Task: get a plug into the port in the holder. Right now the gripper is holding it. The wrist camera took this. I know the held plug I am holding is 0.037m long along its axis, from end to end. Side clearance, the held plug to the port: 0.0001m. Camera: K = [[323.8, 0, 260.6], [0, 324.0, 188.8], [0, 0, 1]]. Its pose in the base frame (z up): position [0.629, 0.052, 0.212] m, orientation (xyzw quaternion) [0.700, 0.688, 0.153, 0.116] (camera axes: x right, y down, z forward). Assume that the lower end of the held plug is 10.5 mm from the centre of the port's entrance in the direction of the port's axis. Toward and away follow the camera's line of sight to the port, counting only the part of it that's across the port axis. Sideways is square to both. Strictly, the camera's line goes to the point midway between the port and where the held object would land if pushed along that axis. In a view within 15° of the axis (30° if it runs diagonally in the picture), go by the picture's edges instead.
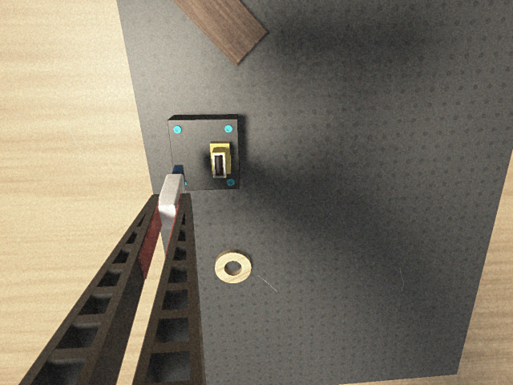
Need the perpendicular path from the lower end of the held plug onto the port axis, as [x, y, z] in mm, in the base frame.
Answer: [-1.2, 19.8, 0.0]
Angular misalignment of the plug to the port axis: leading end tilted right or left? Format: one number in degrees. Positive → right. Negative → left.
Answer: -5.2
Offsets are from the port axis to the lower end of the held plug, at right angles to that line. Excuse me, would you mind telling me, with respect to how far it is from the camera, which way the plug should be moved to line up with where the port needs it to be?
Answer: Nearer the camera
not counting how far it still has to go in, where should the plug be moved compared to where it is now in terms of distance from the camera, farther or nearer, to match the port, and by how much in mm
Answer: nearer, 9.0 mm
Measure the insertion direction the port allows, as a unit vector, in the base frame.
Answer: [0.00, 0.00, -1.00]
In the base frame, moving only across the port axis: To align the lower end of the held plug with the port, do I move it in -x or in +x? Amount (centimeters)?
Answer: 0.12 cm -x
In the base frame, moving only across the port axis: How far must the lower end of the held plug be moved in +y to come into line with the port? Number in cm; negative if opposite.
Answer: 1.98
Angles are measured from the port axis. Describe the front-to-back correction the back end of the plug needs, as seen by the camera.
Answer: Leaning toward the camera
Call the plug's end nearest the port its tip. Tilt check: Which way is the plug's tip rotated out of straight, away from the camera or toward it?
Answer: The tip is rotated 9.2° toward the camera.
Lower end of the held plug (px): (180, 174)
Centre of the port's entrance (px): (219, 165)
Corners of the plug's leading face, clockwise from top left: (174, 164), (183, 164), (185, 184), (177, 184)
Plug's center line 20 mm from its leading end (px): (174, 195)
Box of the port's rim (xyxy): [214, 154, 223, 176]
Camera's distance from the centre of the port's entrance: 18.3 cm
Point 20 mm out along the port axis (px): (216, 177)
